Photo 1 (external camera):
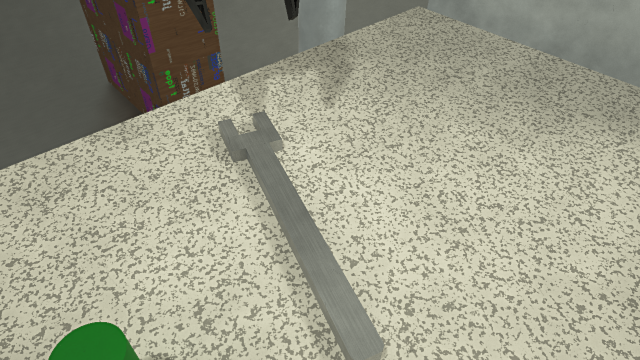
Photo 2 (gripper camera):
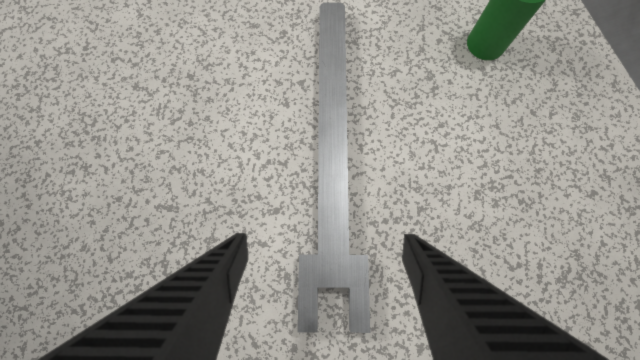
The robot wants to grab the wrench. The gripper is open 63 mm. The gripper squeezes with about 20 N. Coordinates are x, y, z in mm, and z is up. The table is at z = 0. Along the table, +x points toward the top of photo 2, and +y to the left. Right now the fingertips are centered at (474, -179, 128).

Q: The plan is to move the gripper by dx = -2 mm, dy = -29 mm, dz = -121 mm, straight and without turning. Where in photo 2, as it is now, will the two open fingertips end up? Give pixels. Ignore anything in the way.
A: (321, 262) and (407, 262)

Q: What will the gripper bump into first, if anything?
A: The wrench

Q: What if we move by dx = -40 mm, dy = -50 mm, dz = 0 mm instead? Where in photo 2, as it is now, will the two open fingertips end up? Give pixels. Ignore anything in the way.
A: (375, 355) and (545, 357)

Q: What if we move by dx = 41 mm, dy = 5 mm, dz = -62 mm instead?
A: (264, 185) and (368, 186)

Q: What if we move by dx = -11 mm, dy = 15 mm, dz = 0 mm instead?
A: (207, 275) and (365, 276)

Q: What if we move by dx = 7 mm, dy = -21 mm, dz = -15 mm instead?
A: (301, 233) and (441, 233)
